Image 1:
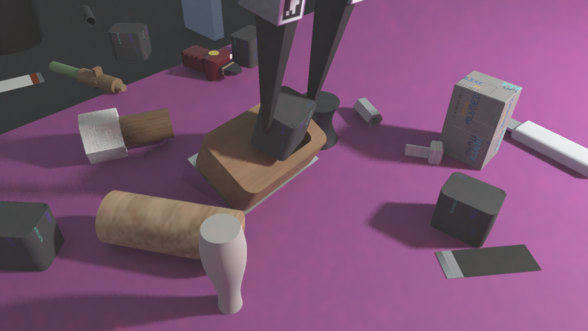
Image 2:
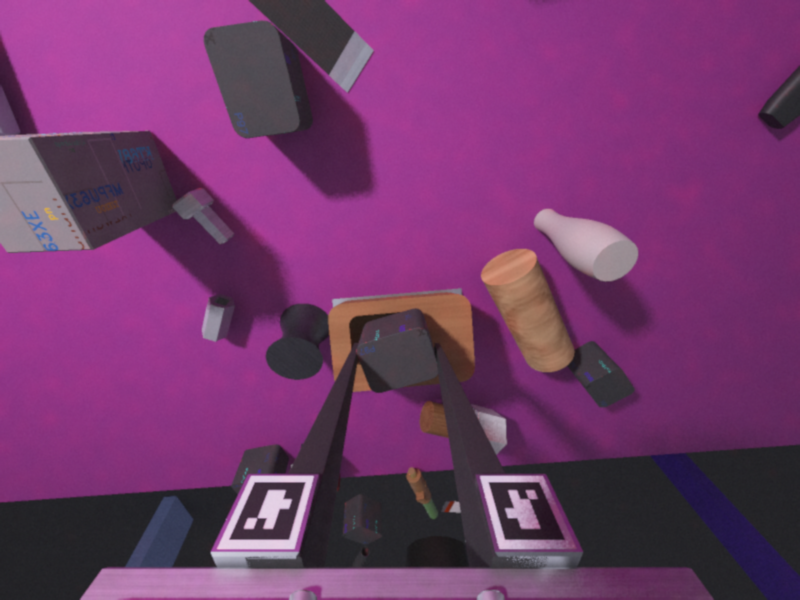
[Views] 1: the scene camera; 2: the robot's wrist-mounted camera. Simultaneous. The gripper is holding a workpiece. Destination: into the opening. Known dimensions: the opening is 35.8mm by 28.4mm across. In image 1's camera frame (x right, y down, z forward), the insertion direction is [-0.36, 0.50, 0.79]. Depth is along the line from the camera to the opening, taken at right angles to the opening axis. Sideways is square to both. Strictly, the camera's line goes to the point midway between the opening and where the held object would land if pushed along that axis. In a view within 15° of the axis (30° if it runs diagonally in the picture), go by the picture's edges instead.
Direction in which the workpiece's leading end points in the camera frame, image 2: [0.01, -0.27, 0.96]
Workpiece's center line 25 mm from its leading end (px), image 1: (287, 111)
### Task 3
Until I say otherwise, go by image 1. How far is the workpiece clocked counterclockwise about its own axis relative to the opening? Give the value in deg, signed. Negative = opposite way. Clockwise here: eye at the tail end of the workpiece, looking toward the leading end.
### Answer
13
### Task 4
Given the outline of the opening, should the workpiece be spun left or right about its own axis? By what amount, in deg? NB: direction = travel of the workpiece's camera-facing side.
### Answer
Left, 13°
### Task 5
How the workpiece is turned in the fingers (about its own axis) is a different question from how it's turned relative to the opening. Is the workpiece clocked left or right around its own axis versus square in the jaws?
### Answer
Right
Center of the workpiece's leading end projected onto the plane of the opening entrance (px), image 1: (276, 142)
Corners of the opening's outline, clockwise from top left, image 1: (252, 131), (287, 110), (314, 138), (280, 162)
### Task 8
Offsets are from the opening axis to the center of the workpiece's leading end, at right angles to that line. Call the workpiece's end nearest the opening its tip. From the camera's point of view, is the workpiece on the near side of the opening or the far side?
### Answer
The near side.
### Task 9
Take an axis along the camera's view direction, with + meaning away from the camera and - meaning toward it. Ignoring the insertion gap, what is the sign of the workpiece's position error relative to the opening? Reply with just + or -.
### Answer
-
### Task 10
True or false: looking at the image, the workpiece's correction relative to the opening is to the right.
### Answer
True
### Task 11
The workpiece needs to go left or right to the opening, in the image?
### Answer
Right
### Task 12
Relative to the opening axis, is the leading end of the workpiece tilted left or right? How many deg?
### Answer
Right, 10°
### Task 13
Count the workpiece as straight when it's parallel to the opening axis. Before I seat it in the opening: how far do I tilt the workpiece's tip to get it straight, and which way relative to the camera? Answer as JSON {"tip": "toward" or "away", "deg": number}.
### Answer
{"tip": "away", "deg": 7}
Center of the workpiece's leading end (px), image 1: (277, 139)
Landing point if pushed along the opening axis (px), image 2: (398, 335)
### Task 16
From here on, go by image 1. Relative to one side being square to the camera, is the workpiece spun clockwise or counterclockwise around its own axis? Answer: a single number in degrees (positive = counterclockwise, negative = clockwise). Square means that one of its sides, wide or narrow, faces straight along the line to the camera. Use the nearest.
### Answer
-16
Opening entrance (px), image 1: (284, 135)
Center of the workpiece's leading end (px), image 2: (398, 336)
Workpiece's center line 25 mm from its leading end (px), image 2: (398, 357)
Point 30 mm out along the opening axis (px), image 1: (300, 109)
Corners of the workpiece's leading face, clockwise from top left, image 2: (361, 323), (421, 305), (434, 349), (377, 365)
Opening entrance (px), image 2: (382, 338)
